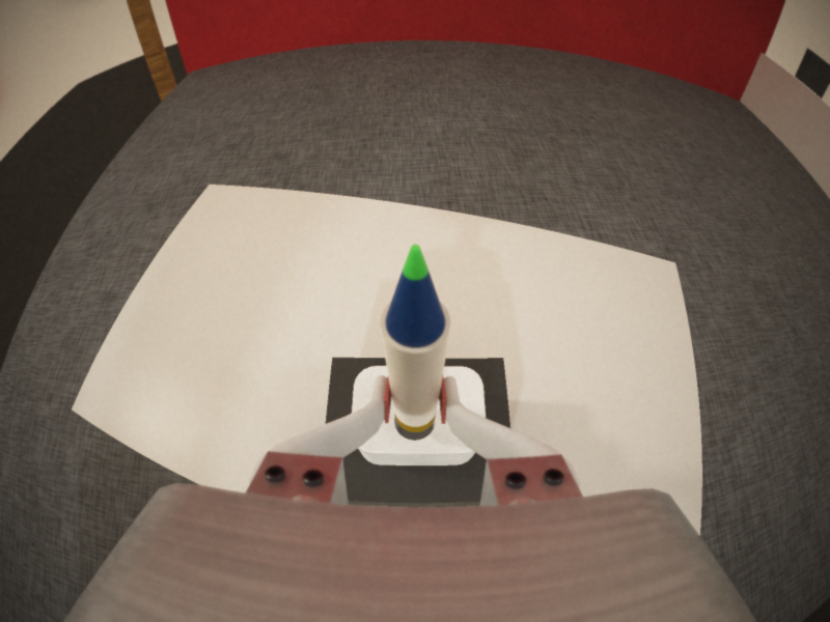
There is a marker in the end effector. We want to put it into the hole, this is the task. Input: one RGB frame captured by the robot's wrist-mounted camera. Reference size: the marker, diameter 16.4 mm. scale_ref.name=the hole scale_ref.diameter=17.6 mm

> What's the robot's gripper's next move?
It's lined up and straight, so guide it straight in.
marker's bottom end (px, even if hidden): (415, 413)
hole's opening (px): (414, 420)
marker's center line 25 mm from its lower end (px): (415, 392)
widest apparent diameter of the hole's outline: 41 px
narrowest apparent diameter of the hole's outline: 39 px
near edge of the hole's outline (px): (414, 440)
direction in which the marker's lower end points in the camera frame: [0.00, 0.54, 0.84]
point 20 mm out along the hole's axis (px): (414, 406)
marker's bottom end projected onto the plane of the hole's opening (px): (415, 420)
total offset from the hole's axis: 0.03 cm
